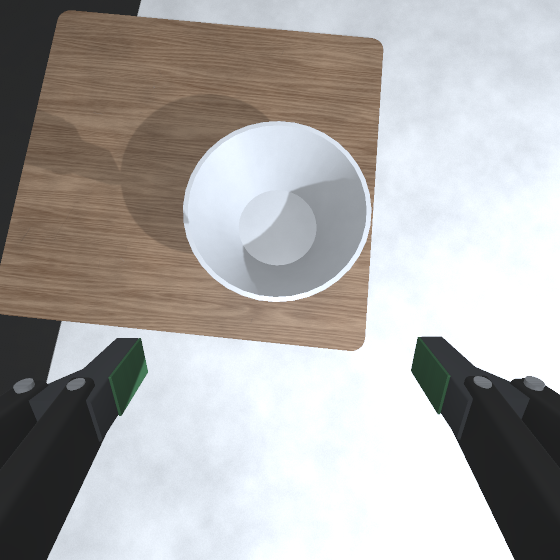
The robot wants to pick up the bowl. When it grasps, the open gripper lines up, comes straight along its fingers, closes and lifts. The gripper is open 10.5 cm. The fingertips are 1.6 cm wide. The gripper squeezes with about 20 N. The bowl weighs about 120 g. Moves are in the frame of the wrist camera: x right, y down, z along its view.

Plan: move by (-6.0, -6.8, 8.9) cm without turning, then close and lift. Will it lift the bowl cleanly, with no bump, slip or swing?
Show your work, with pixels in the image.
Open fingertips: (116, 223) and (268, 222)
Their height above the table: 5.7 cm
Way in: clear.
Between the pads: nothing. They close 0.5 cm short of it.
Answer: No

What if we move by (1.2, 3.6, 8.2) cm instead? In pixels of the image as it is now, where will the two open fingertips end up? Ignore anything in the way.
(218, 378) and (376, 377)

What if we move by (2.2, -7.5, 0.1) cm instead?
(202, 162) and (468, 162)
